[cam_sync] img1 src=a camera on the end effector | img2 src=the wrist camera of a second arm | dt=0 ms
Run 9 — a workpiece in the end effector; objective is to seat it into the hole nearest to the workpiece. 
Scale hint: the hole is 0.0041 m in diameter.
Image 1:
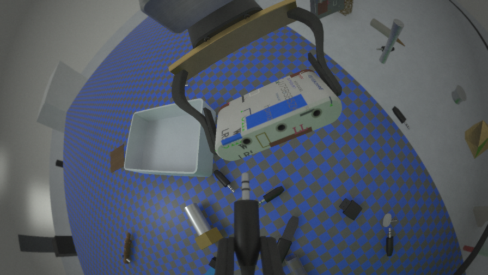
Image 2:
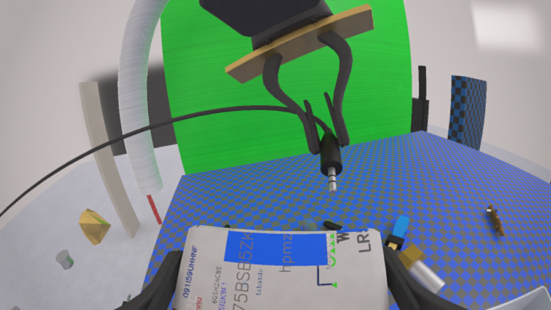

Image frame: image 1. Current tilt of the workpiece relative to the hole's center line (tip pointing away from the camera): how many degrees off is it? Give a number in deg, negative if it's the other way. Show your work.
Tip at (245, 173)
30 mm back along its center line: (247, 239)
If it were straight, that would be at (250, 237)
The difference has a component of 3.5 px further from the camera
At about 0.62 px/mm, that's 3.5 / 0.62 = 5.6 mm
Its rear end leans asin(5.6 / 30) = 11° that way, so its tip points nearer to the camera
Answer: -11

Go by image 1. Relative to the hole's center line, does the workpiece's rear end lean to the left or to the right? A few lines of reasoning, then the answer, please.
Tip at (245, 173)
30 mm back along its center line: (247, 239)
If it were straight, that would be at (250, 237)
The difference has a component of 3.4 px to the left
At about 2.6 px/mm, that's 3.4 / 2.6 = 1.3 mm
Its rear end leans asin(1.3 / 30) = 2° that way, so its tip points to the right
Answer: left
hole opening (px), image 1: (246, 141)
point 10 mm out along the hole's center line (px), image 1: (248, 155)
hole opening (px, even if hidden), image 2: (331, 234)
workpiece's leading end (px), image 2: (332, 192)
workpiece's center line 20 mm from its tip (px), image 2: (330, 160)
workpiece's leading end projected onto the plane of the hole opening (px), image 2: (337, 235)
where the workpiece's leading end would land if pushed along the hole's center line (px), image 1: (243, 144)

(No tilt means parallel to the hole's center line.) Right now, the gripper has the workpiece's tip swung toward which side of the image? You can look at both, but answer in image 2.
Left

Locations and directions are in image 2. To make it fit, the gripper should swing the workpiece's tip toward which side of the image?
Right

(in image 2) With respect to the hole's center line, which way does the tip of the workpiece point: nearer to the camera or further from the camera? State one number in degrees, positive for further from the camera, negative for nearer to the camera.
-11

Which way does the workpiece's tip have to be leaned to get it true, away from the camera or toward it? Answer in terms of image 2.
Away
